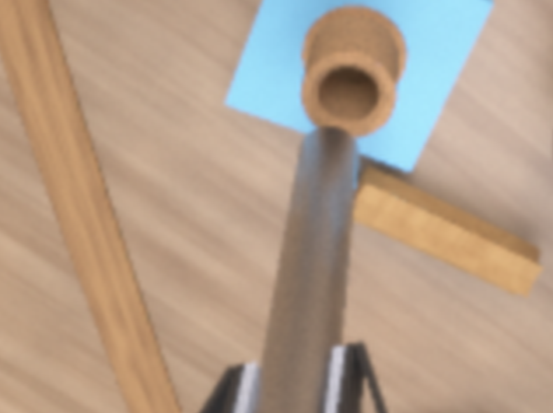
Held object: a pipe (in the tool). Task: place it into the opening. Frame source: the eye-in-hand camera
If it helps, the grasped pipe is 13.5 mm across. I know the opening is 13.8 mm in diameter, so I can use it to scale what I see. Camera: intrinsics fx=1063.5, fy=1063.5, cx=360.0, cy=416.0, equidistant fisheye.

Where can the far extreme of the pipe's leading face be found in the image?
(325, 177)
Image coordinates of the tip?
(329, 152)
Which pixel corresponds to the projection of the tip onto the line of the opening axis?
(346, 106)
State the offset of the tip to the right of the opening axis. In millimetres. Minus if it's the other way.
-2.2
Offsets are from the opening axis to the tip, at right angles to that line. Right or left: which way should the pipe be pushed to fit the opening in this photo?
It should be pushed to the right.
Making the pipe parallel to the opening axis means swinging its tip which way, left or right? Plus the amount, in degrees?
Right, 1 degree
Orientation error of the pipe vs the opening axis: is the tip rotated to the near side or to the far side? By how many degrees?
Near side, 1 degree
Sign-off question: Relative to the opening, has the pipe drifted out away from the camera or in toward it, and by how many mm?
Out away from the camera, 12.1 mm
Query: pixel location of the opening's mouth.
(348, 97)
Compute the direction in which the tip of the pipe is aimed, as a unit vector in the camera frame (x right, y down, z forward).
[0.04, -0.68, 0.73]
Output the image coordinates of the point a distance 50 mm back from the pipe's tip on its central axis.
(311, 281)
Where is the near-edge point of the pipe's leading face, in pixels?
(333, 126)
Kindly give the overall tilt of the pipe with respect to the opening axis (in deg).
1 degree
